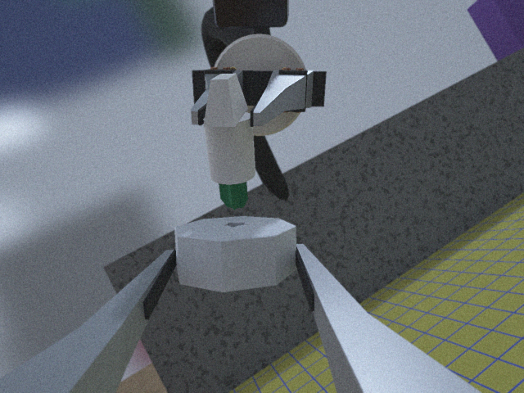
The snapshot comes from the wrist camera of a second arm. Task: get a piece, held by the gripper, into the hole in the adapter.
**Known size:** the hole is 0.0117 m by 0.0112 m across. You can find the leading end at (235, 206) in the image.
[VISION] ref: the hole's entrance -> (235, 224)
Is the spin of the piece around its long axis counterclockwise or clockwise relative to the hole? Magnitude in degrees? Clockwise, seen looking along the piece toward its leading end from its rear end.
2.9° clockwise
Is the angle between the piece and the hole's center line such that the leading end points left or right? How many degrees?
3.0° right
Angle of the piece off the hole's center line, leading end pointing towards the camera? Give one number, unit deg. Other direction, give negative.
-20.6
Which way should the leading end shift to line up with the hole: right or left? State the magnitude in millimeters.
0.5 mm left
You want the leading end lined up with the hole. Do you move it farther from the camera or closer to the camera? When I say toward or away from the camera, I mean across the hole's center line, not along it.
closer
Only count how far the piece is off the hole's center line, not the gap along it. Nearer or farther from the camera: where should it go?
nearer
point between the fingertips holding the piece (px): (225, 118)
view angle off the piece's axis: 61.8°
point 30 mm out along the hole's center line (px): (232, 146)
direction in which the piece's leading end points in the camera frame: [0.05, 0.90, 0.44]
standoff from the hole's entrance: 6.1 mm
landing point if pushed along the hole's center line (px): (236, 220)
